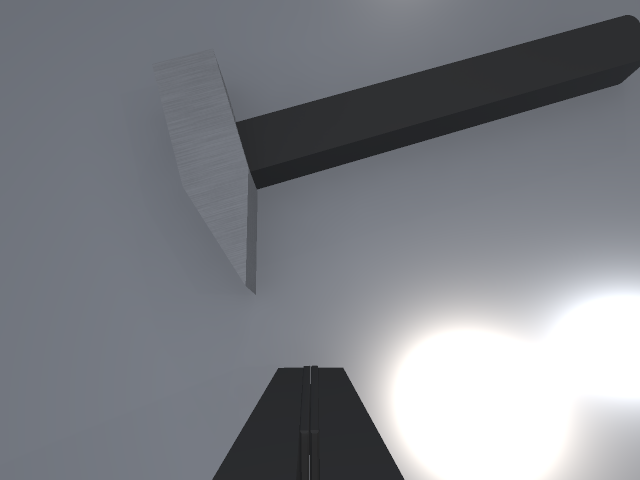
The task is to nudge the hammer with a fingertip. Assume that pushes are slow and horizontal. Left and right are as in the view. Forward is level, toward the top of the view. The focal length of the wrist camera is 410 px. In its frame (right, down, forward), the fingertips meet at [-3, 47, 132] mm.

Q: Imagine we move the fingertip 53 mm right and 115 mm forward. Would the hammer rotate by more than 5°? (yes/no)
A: yes
